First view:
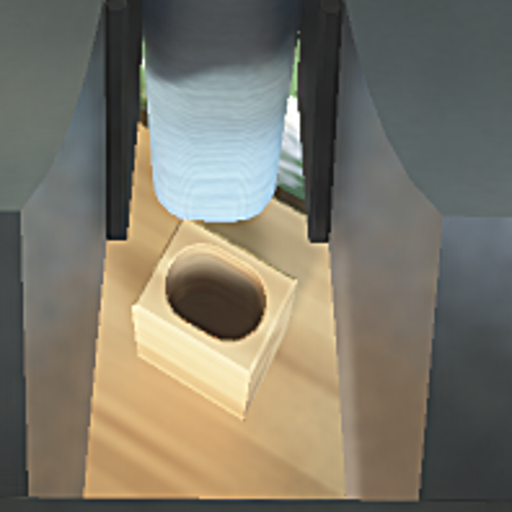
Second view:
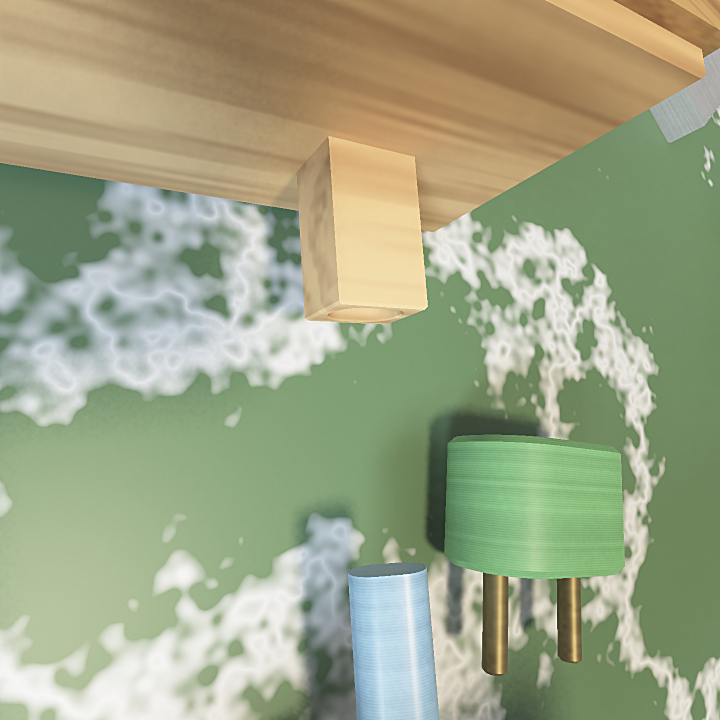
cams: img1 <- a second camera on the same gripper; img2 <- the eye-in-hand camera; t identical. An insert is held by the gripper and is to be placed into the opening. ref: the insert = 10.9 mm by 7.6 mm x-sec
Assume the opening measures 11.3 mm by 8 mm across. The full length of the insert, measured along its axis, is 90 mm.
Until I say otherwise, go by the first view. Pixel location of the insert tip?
(214, 176)

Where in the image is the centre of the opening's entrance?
(215, 292)

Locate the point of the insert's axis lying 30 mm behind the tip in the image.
(220, 44)

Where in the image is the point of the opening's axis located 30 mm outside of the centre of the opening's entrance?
(219, 203)

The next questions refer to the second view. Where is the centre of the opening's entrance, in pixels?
(365, 315)

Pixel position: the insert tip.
(387, 569)

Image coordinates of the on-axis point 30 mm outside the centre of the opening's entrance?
(380, 527)

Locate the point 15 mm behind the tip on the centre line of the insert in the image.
(396, 686)

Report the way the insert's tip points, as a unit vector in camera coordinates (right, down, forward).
[-0.07, -0.99, 0.16]

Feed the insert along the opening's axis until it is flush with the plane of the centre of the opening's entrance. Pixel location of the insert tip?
(369, 315)

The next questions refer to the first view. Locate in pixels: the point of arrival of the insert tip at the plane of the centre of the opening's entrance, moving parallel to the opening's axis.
(210, 286)

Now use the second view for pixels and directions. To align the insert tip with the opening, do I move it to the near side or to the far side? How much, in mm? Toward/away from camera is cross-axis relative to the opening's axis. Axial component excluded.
Near side, 0.6 mm

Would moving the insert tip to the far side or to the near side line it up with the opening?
Near side

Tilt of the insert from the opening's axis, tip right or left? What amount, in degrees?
0 degrees

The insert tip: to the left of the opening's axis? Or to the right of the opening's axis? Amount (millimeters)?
Right, 0.5 mm

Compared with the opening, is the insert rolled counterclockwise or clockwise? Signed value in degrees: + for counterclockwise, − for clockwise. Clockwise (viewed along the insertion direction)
28

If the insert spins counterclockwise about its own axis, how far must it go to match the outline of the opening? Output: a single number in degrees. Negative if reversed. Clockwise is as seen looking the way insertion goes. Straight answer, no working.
-28

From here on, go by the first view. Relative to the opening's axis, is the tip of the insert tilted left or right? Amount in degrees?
0 degrees
